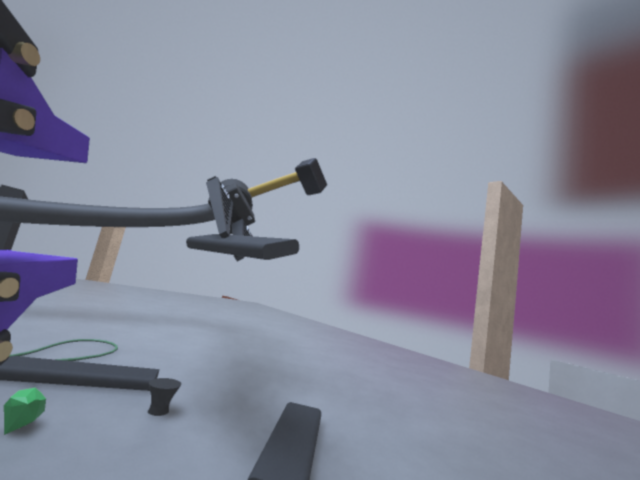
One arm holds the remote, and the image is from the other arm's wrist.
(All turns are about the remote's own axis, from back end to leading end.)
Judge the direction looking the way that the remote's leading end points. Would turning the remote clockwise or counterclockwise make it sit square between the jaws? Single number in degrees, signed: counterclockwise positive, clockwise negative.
-29

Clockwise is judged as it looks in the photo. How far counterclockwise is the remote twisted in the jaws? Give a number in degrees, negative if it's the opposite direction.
-29
